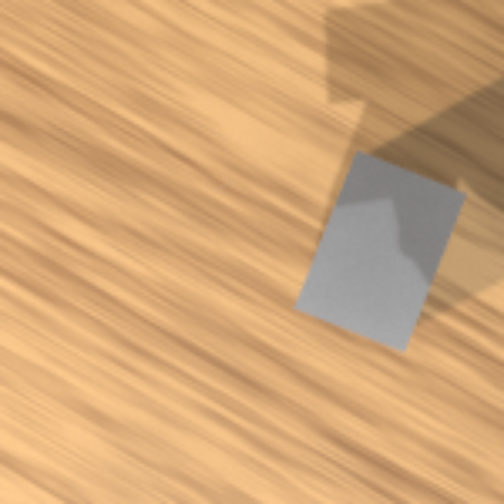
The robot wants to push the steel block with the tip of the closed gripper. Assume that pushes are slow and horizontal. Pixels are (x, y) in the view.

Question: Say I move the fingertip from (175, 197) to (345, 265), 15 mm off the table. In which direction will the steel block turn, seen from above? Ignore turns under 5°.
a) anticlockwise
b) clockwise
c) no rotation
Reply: a
